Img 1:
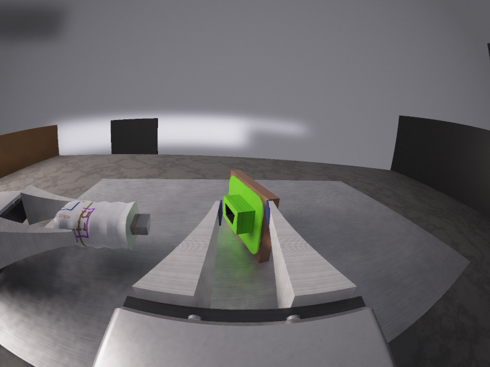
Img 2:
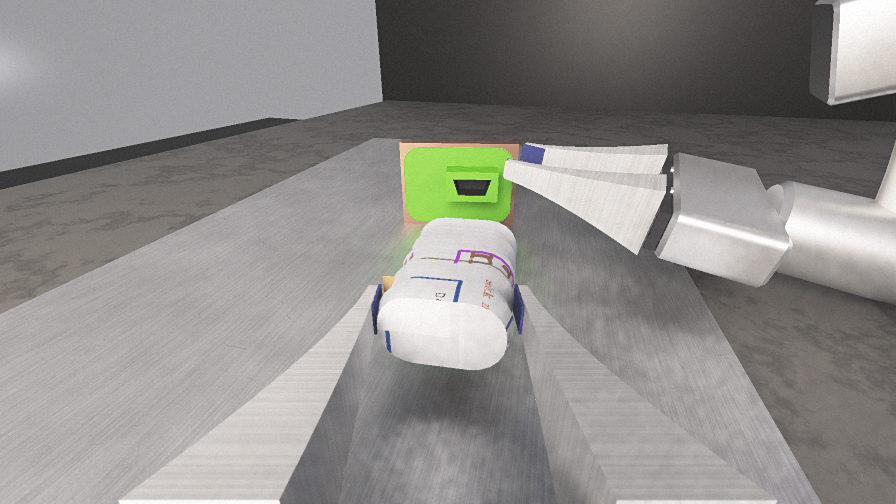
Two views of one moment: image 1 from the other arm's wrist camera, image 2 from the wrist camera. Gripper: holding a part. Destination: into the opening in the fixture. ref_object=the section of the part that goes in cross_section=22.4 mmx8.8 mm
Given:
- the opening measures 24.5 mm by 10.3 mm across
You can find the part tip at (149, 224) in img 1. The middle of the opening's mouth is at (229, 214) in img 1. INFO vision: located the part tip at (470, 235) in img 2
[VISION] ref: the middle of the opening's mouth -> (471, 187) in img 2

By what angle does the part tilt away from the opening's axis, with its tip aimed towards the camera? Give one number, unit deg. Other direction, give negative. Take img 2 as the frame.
-1
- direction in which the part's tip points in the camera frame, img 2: [0.18, -0.44, 0.88]
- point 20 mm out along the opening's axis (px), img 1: (206, 216)
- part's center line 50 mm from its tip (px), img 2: (455, 286)
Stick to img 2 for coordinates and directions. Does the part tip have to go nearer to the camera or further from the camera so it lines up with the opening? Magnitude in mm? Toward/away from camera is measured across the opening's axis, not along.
nearer, 3 mm
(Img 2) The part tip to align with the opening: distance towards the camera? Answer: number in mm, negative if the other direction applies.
3
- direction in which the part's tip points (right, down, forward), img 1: [0.95, 0.00, 0.30]
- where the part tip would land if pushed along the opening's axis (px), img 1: (229, 217)
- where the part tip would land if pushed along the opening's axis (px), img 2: (471, 192)
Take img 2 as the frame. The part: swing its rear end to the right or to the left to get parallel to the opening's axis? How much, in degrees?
right, 6°
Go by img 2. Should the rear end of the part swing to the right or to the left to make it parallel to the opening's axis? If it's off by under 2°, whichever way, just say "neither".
right
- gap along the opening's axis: 69 mm
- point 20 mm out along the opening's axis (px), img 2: (471, 198)
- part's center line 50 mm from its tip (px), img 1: (94, 223)
